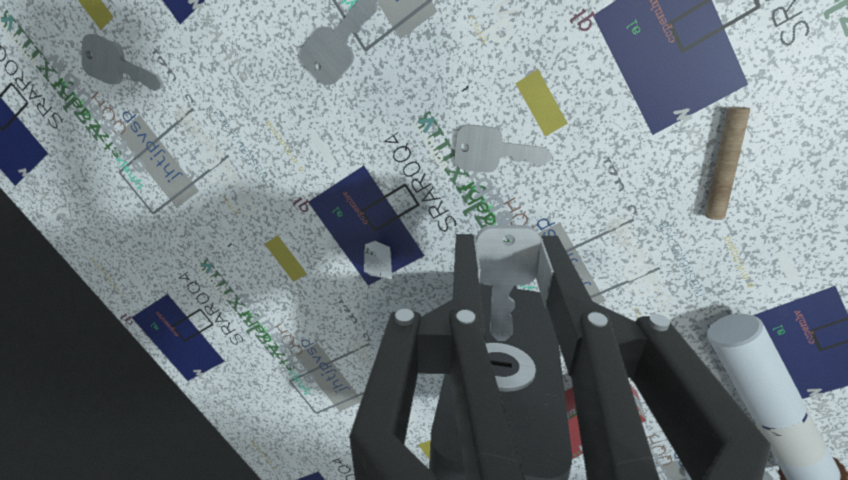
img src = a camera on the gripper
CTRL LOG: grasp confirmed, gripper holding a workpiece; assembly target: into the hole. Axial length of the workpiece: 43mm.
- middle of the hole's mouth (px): (499, 363)
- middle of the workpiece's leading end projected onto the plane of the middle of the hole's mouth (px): (498, 360)
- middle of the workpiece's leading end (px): (501, 339)

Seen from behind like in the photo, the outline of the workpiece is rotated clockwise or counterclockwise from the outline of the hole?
counterclockwise

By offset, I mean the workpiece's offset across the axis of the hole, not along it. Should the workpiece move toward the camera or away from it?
toward

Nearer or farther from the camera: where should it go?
nearer

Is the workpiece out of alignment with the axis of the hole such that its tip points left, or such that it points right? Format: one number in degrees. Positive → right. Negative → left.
2.4
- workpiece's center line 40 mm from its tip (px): (508, 235)
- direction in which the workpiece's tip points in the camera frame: [0.01, 0.92, 0.39]
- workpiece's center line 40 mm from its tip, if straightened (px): (513, 235)
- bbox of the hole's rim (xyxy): [487, 359, 512, 368]
